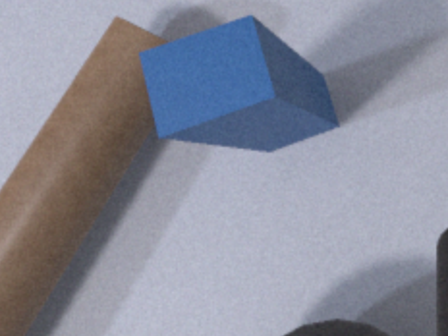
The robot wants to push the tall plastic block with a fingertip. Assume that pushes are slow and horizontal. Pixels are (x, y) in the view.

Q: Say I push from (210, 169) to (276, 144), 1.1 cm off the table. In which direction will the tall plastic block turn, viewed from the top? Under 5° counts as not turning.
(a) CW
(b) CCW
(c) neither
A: b
